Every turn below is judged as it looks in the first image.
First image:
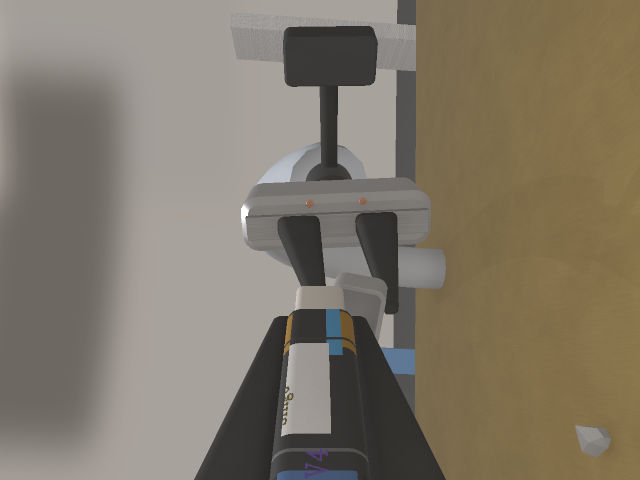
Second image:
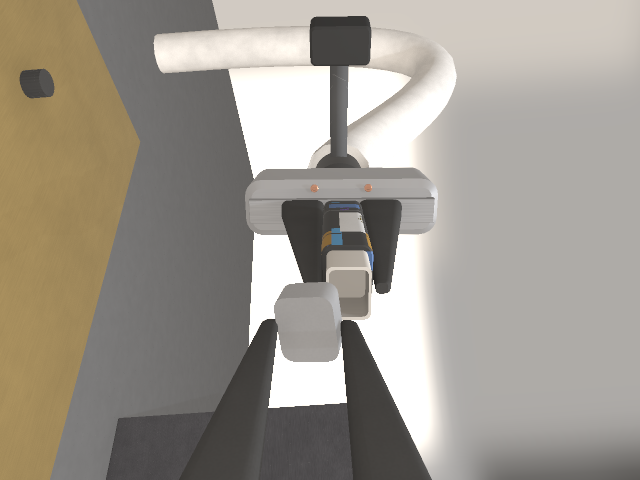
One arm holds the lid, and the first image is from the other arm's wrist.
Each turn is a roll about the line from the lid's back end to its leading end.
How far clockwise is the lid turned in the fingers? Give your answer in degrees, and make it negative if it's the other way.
9
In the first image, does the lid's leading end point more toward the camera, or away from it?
Toward
